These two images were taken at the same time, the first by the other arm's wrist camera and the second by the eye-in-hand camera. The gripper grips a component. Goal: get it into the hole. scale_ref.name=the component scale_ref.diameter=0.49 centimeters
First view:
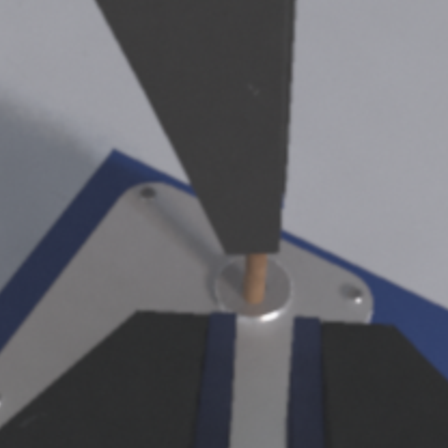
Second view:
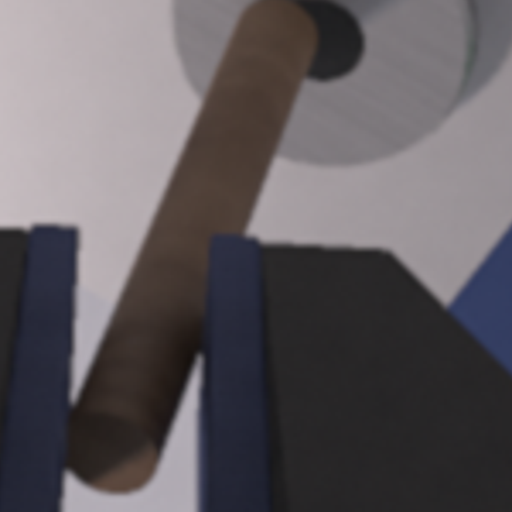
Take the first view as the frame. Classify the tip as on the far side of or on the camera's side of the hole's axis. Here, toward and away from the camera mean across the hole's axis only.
camera's side

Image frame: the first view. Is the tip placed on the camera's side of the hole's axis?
yes
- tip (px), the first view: (253, 295)
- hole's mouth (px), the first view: (254, 286)
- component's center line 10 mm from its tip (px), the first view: (255, 270)
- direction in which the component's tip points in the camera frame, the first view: [-0.03, 0.50, 0.86]
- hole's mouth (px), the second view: (318, 40)
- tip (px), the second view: (276, 35)
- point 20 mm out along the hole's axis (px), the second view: (246, 229)
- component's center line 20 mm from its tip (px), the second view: (200, 223)
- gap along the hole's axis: 0 mm
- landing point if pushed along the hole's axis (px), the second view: (276, 34)
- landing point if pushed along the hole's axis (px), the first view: (253, 295)
